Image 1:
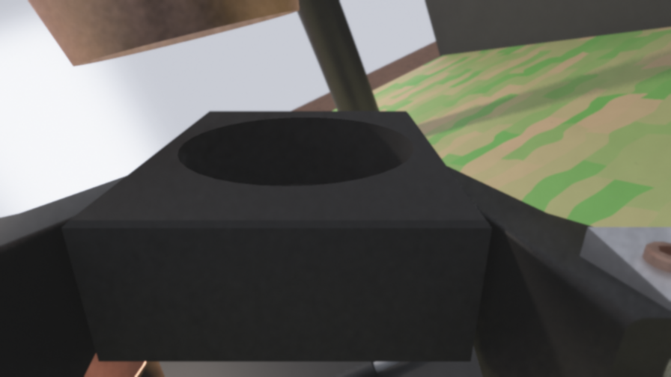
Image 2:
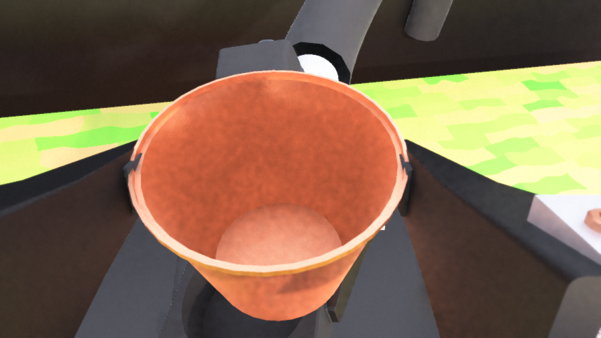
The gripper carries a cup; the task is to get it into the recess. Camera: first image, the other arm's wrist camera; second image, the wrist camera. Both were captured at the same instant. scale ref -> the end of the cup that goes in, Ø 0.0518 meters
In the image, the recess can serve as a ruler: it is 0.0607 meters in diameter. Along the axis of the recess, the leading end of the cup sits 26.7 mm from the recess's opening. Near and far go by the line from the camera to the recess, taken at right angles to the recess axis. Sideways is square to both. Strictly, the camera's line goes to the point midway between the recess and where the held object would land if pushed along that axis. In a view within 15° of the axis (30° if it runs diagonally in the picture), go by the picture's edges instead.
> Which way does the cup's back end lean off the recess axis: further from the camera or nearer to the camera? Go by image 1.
Further

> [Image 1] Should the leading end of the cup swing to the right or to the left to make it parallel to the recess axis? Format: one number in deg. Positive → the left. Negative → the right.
+13
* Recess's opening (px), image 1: [298, 143]
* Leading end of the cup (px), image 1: [192, 37]
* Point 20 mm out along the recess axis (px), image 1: [295, 65]
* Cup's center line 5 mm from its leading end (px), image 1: [184, 15]
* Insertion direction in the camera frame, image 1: [0.00, 0.92, 0.38]
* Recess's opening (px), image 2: [244, 291]
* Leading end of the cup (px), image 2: [279, 254]
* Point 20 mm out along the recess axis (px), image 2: [228, 269]
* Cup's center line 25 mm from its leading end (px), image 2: [276, 217]
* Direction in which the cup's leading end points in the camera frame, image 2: [0.01, 0.67, 0.74]
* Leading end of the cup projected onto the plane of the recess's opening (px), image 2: [296, 286]
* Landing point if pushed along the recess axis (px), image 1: [205, 146]

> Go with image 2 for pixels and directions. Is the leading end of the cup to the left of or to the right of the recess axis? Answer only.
Right

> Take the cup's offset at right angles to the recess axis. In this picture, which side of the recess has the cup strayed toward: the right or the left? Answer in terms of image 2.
It has strayed toward the right.

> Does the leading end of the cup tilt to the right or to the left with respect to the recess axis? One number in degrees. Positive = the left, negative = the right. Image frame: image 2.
+10

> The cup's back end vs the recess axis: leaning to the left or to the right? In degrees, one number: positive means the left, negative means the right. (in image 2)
-10
